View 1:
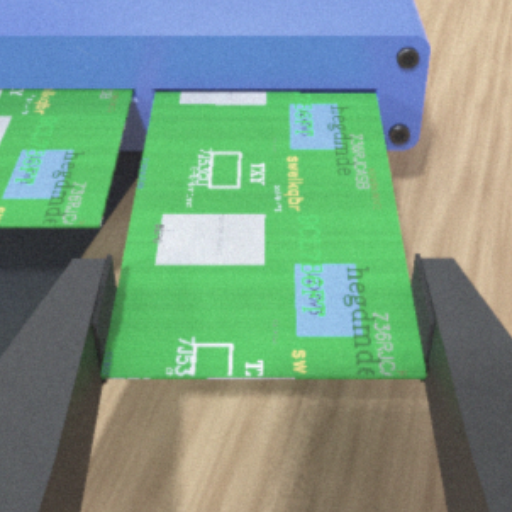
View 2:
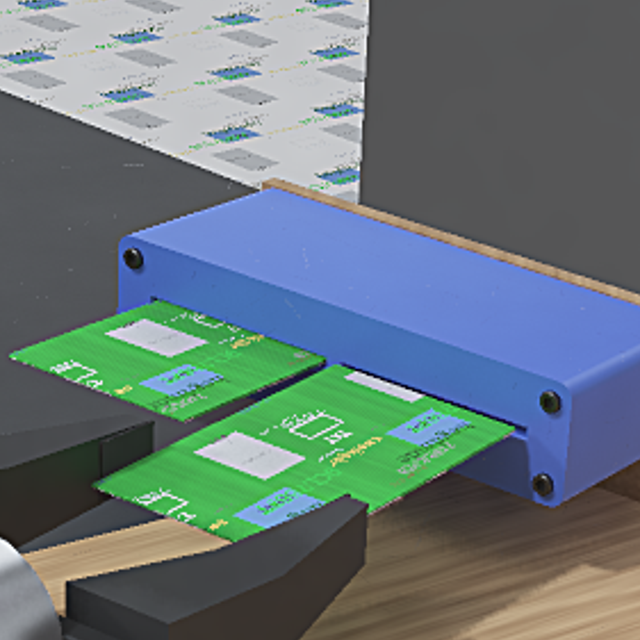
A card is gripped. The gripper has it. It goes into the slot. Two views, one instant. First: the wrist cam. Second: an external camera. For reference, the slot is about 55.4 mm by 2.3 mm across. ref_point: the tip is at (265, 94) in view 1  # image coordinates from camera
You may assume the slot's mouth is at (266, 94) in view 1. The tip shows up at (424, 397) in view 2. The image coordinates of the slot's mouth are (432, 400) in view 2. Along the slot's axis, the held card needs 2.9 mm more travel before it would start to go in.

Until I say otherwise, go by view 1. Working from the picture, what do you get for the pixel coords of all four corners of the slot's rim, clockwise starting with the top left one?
(154, 90), (377, 90), (376, 98), (155, 98)

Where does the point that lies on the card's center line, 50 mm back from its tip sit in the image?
(264, 231)

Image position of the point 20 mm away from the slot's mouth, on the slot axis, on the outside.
(266, 138)

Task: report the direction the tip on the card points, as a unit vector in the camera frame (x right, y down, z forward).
[-0.01, -0.64, 0.77]

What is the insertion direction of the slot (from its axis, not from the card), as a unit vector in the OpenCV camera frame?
[-0.01, -0.60, 0.80]

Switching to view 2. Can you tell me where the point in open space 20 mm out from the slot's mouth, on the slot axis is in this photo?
(382, 423)

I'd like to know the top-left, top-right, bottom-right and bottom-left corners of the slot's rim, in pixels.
(341, 364), (526, 429), (525, 437), (341, 373)

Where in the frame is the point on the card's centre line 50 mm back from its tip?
(293, 466)

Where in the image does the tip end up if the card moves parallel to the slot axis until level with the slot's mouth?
(432, 393)

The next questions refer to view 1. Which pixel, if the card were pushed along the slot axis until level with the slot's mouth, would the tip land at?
(265, 88)

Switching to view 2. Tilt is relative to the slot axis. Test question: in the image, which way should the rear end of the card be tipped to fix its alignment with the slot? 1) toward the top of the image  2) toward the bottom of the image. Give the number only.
1

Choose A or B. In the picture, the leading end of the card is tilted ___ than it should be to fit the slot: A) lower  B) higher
B

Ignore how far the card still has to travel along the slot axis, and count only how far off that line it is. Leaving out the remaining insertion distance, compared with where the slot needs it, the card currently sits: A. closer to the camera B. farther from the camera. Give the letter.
A

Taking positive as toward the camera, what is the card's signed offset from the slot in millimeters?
+1.0 mm

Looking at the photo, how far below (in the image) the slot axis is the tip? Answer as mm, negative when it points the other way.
-1.5

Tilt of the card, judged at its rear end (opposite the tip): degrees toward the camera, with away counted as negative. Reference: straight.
-2°

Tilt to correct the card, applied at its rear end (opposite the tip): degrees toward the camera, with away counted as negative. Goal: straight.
2°

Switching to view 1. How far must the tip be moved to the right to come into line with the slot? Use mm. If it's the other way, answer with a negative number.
0.1
